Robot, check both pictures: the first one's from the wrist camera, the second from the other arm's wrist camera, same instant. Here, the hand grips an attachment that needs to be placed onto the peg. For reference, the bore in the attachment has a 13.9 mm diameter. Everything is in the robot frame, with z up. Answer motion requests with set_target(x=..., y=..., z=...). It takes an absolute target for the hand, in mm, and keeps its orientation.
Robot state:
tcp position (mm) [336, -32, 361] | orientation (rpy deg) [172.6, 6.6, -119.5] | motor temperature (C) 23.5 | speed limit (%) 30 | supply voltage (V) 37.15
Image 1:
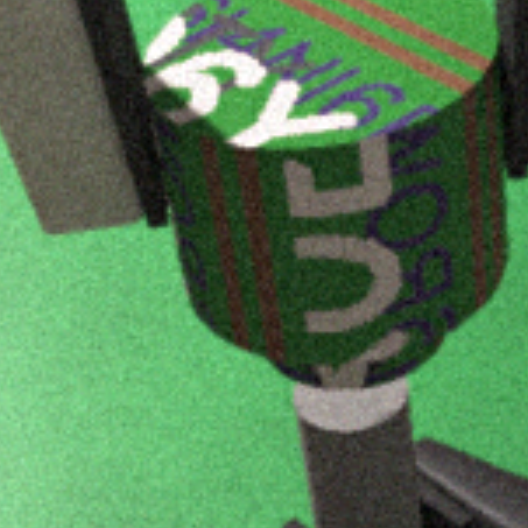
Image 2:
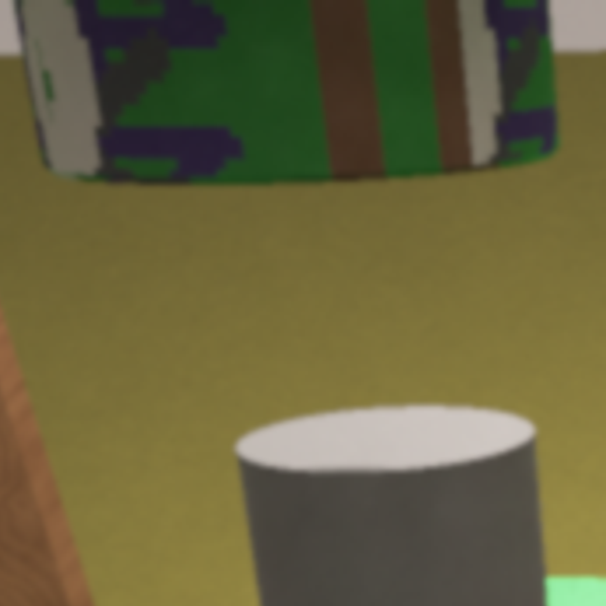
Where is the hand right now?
[336, -32, 361]
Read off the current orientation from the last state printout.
[172.6, 6.6, -119.5]
